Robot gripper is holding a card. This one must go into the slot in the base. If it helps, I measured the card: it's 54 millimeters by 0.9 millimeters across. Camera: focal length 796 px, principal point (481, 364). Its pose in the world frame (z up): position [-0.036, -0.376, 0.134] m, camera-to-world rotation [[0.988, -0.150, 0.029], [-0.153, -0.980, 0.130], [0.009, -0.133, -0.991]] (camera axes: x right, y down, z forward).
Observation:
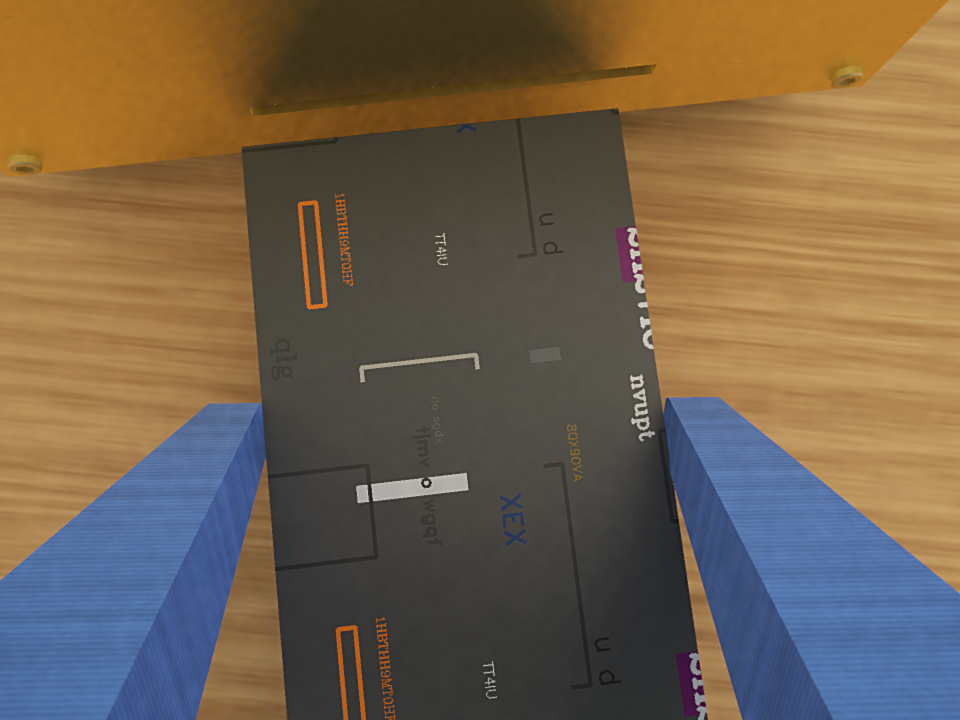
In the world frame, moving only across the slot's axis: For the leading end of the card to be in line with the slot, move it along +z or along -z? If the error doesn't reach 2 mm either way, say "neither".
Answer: +z
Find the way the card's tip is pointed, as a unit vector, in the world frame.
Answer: [0.04, 1.00, 0.00]
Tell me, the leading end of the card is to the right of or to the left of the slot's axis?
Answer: Left
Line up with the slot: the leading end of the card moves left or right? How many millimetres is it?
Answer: Right, 4 mm
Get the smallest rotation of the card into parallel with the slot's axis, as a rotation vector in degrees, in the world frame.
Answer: [0, 0, 0]
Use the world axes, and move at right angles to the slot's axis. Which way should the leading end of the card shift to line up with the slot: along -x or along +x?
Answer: +x
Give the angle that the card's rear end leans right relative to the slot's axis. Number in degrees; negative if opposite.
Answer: 0.0
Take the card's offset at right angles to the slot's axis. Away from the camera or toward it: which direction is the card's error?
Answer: Away from the camera.
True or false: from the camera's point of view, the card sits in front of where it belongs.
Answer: False
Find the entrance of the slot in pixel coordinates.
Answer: (453, 90)
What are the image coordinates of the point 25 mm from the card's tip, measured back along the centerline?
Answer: (450, 298)
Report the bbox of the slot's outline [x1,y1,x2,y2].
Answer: [247, 64, 656, 115]
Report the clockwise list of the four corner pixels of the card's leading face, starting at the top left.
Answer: (250, 145), (608, 108), (607, 111), (252, 147)
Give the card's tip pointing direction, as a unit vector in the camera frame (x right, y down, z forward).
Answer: [-0.12, -0.98, 0.13]
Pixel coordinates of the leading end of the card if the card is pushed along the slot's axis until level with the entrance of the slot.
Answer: (429, 109)
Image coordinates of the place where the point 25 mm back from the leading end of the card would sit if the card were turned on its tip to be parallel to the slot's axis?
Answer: (450, 298)
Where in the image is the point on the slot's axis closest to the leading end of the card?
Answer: (456, 109)
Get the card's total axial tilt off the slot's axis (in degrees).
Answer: 0.0°
